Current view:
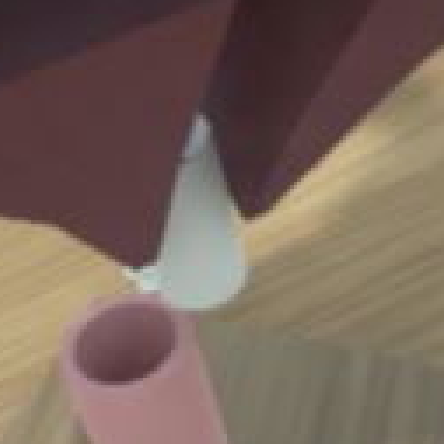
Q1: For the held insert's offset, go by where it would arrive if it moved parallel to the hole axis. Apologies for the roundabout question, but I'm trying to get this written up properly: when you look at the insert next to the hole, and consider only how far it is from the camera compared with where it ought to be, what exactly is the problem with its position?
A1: It's too far from the camera
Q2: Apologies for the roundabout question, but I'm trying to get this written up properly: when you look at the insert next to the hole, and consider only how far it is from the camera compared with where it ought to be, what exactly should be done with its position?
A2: Move it closer to the camera
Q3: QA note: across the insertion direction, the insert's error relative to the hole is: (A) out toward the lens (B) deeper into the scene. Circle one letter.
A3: B
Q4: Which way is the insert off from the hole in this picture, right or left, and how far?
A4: Right, 12 mm
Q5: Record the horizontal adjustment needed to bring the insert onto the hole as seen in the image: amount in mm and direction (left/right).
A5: 12 mm left
